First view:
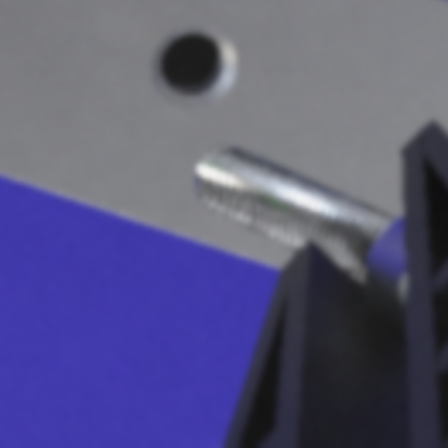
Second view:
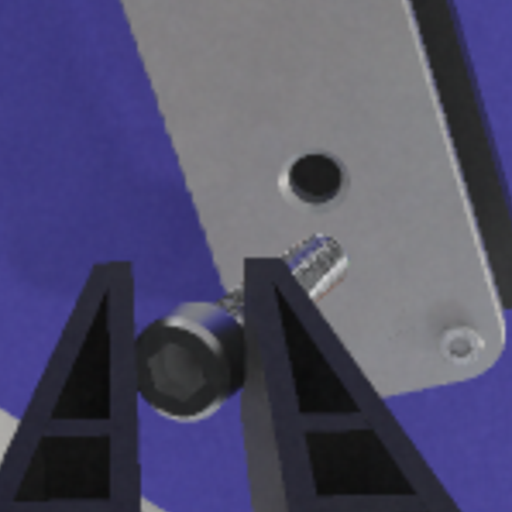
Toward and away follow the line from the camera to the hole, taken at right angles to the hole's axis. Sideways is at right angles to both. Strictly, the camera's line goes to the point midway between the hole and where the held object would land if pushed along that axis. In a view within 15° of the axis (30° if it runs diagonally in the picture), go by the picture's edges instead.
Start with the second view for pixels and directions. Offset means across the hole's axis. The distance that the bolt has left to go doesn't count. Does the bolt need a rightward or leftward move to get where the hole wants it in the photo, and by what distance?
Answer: Leftward, 2.9 mm
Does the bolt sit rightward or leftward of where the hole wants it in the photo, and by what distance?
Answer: Rightward, 2.9 mm
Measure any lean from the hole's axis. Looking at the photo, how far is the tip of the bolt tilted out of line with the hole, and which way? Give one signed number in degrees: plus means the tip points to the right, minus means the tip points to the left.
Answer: 15°
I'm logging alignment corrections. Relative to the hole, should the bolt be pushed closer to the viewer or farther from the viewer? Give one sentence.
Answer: It should be pushed farther from the viewer.
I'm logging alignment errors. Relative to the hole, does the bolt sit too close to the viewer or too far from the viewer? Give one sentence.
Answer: It sits too close to the viewer.
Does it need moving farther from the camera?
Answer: Yes.
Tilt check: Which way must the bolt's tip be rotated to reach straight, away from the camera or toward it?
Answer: The tip must be rotated 5° toward the camera.
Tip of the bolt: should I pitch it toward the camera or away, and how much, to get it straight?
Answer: Toward, 5°
